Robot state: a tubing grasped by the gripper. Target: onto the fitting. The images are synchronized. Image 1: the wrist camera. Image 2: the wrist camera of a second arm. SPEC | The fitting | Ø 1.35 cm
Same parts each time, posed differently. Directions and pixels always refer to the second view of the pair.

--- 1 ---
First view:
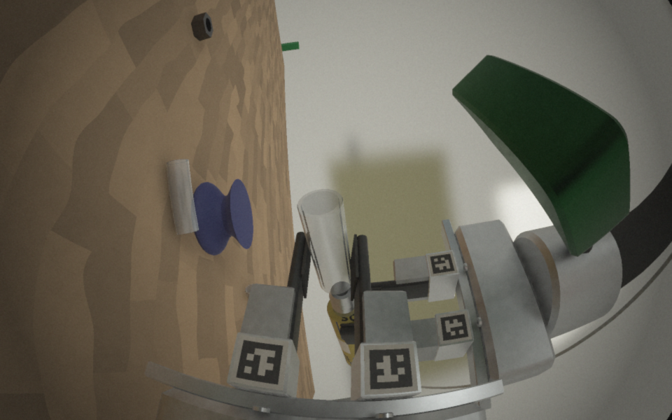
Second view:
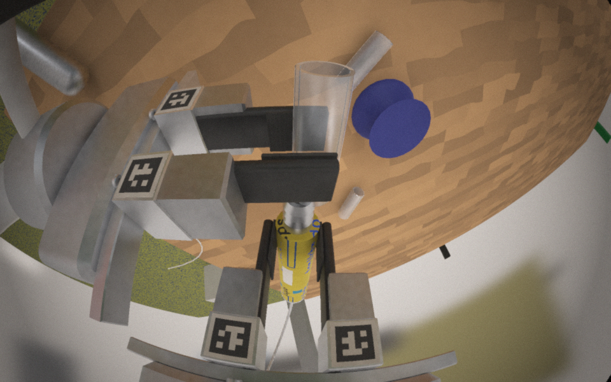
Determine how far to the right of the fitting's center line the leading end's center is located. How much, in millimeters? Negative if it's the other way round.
4.8
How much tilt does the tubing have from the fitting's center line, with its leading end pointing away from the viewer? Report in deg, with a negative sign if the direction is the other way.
1
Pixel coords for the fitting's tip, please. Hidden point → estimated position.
[299, 197]
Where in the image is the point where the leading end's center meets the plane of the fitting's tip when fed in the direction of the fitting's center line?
[311, 192]

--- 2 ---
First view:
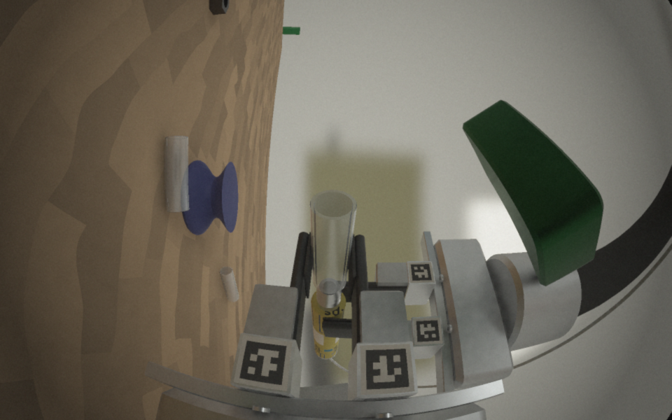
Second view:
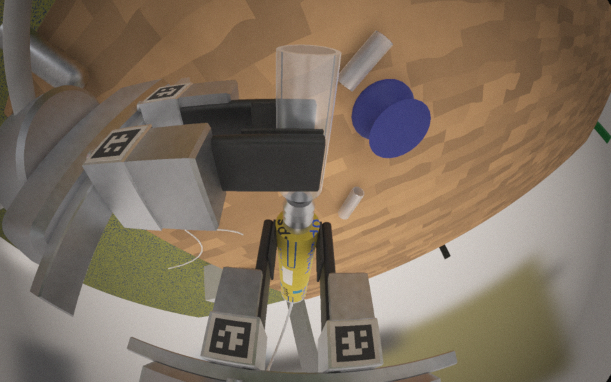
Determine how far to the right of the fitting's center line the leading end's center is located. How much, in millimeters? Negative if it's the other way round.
0.0
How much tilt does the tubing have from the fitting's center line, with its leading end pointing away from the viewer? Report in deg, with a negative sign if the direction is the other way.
0
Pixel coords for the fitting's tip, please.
[299, 197]
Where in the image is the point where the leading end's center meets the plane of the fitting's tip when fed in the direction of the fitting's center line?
[299, 197]

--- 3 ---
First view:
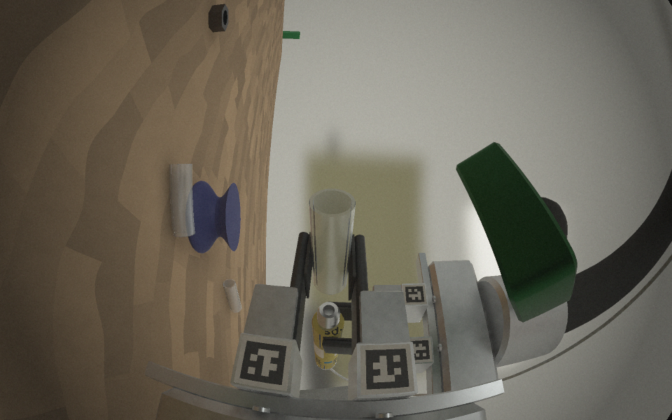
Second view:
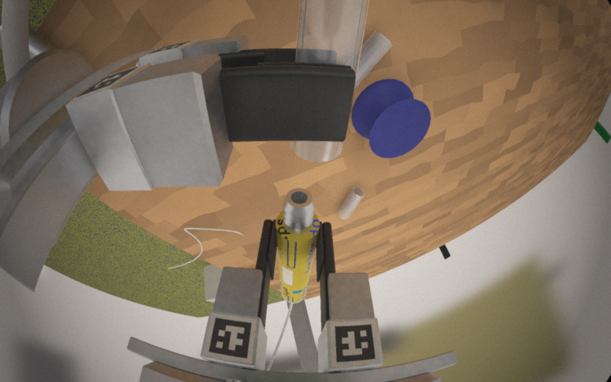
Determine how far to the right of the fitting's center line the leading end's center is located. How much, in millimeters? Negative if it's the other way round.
4.3
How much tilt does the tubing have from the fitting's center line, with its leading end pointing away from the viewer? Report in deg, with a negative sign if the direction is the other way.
-1
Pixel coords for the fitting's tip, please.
[299, 197]
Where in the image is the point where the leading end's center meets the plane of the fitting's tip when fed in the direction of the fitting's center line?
[310, 197]

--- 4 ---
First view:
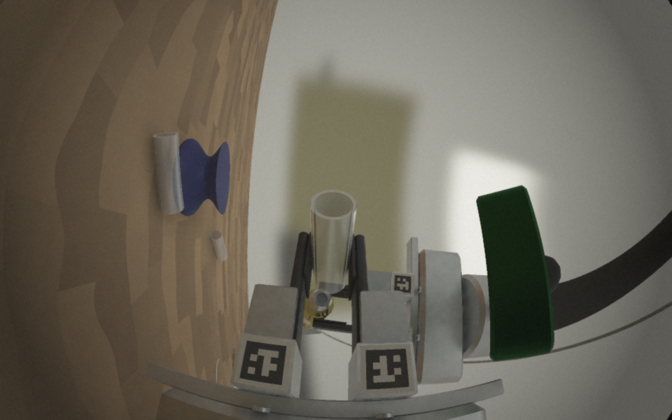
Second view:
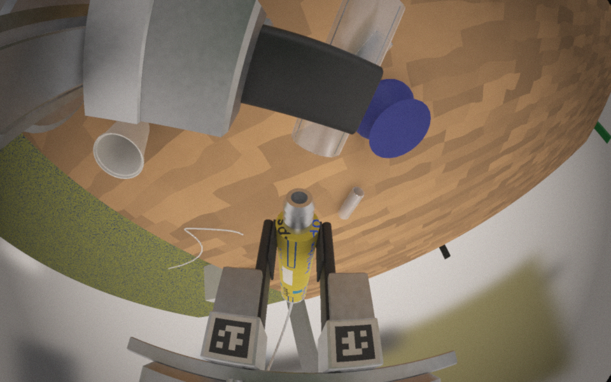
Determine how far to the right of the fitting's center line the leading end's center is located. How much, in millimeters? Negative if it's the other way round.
4.2
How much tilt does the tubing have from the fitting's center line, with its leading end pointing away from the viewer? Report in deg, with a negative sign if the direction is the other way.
-10
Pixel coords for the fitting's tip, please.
[299, 197]
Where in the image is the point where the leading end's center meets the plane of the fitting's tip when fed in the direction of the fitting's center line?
[309, 198]

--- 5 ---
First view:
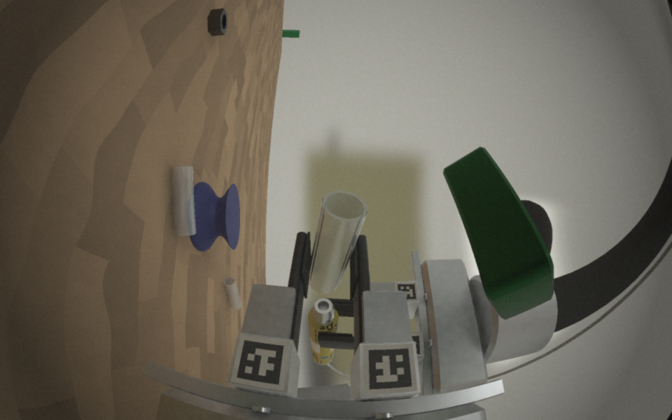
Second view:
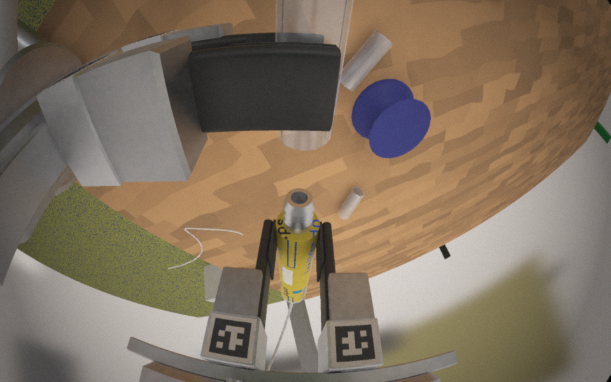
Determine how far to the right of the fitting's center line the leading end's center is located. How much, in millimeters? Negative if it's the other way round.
0.1
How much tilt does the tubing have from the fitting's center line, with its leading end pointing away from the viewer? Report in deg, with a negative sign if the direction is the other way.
8
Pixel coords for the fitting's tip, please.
[299, 197]
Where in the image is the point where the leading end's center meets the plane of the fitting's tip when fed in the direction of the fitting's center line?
[299, 197]

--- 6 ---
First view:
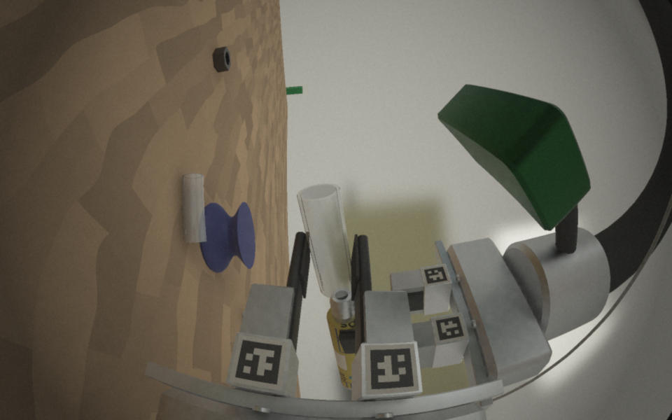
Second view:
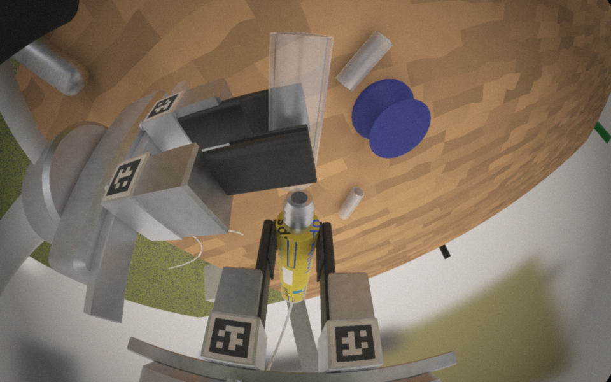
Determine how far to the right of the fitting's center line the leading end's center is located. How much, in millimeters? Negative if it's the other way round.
-3.2
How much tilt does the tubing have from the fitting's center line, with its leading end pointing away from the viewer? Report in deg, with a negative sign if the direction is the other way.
-3
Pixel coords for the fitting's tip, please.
[299, 197]
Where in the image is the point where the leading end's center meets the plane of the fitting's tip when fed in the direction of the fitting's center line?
[291, 195]
